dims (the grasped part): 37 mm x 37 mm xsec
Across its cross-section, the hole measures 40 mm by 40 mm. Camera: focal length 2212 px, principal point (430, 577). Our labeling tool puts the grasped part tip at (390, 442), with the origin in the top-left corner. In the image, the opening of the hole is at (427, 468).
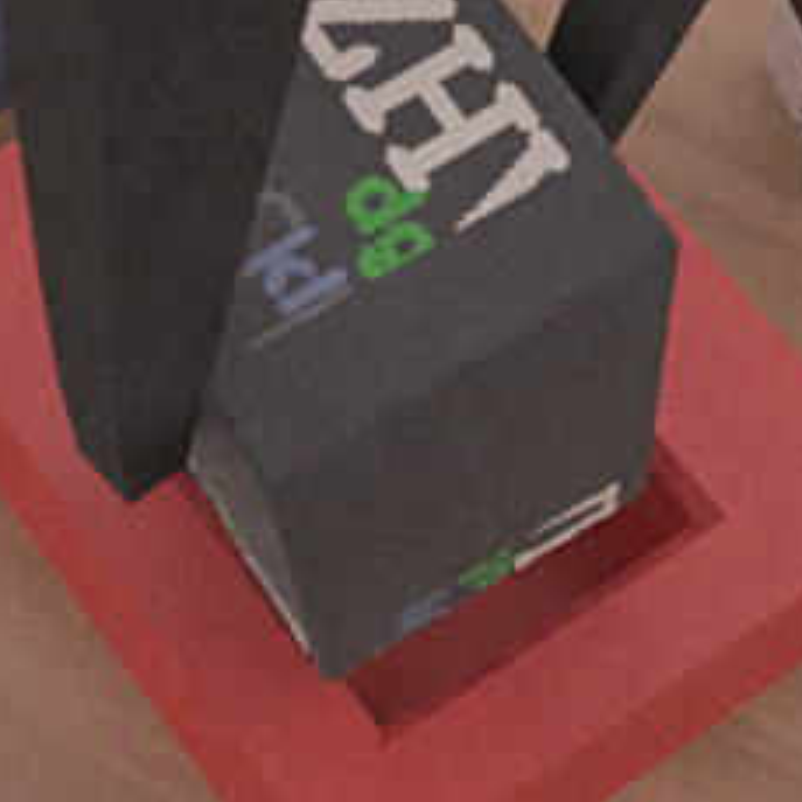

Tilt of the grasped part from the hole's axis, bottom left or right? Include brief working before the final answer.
Bottom at (390, 442)
50 mm back along its center line: (352, 210)
If it were straight, that would be at (412, 150)
The difference has a component of 53.6 px left
At about 12.51 px/mm, that's 53.6 / 12.51 = 4.3 mm
Its tail end leans asin(4.3 / 50) = 5° that way, so its bottom points right
Final answer: right
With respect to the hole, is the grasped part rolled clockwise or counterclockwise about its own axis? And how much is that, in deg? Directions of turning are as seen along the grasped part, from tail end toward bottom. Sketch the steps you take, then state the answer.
Across its bottom, its midline runs from (239, 532) to (538, 353)
Matched to the hole, that would run from (245, 542) to (531, 344)
So it's rolled about 4° clockwise
Final answer: clockwise, 4 deg
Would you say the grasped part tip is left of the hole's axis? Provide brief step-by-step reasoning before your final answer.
Bottom at (390, 442), hole at (427, 468)
Gap along the axis ≈ 3.4 mm
Pushed straight in, it lands at (389, 458)
Its miss has a component of 38.4 px left
Scale that way ≈ 9.77 px/mm
Offset = 38.4 / 9.77 = 3.9 mm
Final answer: yes
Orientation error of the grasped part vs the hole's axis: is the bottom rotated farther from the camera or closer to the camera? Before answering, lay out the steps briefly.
If it were straight, the grasped part would be seen about 28° from end-on
It's seen about 22° from end-on
Its tail end leans 28 - 22 = 6° closer to the camera, so its bottom points farther from the camera
Final answer: farther
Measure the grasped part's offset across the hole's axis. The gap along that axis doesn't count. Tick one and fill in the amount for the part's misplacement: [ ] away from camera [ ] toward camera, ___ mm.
Away from camera, 0.8 mm
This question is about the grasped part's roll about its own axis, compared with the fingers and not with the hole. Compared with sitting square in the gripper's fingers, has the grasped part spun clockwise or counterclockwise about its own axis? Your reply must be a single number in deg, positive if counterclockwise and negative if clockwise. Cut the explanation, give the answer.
-12
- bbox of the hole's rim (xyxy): [154, 238, 700, 723]
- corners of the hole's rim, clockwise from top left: (154, 423), (468, 238), (700, 513), (381, 723)
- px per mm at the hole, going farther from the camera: 8.7
